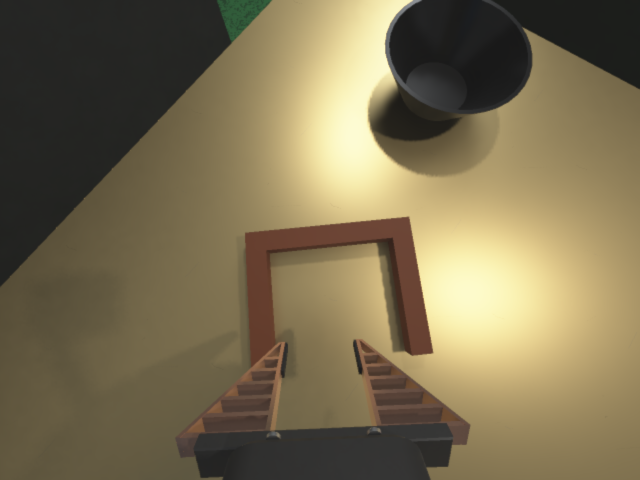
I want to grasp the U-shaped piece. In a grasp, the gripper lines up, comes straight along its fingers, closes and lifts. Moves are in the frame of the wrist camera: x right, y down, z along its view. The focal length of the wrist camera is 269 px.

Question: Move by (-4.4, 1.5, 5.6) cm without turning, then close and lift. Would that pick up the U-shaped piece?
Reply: Yes
